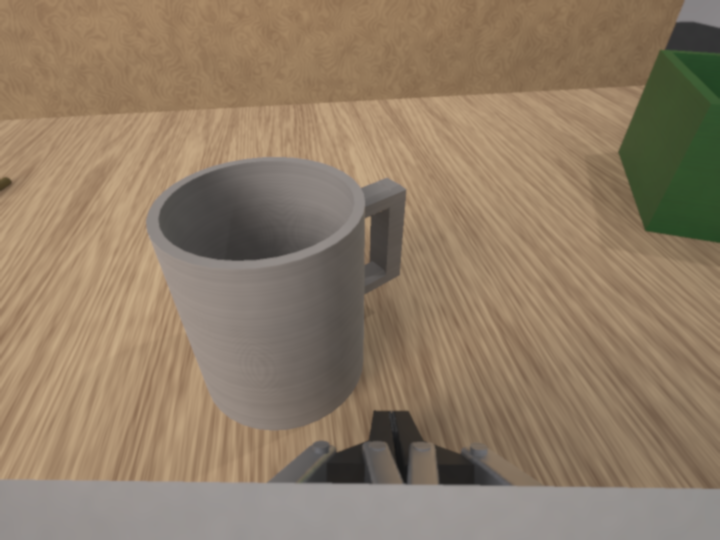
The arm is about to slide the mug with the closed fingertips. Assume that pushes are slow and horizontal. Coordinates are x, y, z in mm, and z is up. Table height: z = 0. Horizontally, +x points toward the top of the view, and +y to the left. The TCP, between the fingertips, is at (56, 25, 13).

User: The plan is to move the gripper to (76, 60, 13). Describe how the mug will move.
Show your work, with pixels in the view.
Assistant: The push goes from (390, 438) to (296, 388).
In the view, it goes mostly left.
The center of mass is at (290, 296). Projected to the push's height, it's at (295, 333).
The push's line passes below the center of mass.
Pushing left, below the center of mass, turns it clockwise.
Answer: It slides, and turns clockwise by about 20° (seen from above).
